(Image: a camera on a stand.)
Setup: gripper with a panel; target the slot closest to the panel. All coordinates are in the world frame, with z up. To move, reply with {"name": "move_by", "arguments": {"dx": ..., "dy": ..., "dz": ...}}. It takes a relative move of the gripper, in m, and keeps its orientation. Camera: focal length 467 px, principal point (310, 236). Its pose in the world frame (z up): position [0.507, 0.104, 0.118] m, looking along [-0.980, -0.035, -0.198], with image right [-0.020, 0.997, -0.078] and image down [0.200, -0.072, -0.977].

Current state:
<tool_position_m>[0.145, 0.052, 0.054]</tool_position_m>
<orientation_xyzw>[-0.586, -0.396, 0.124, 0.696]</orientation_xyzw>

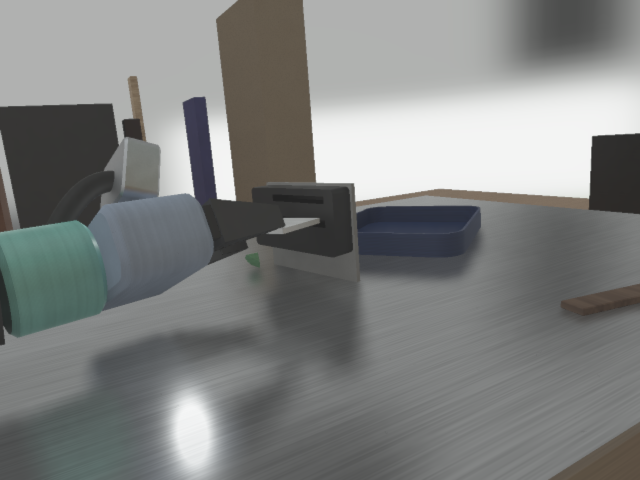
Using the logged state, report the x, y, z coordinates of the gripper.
[0.145, 0.052, 0.054]
